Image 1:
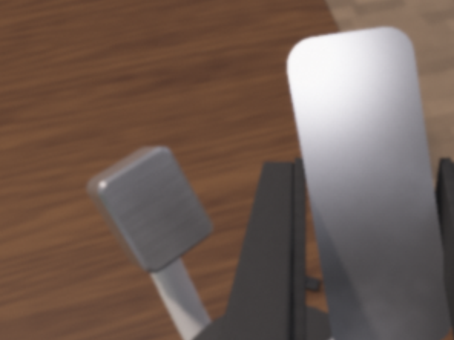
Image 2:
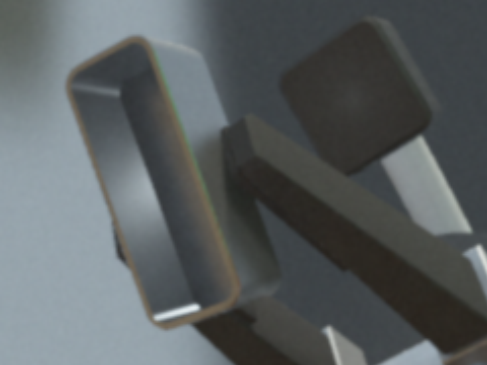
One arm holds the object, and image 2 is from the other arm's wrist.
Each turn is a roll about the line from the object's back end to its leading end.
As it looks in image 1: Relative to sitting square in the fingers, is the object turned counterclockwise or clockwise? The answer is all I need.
Counterclockwise
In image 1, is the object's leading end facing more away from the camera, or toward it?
Away
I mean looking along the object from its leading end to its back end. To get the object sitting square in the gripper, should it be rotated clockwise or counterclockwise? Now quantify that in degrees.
9 deg counterclockwise
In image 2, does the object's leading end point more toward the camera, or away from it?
Toward
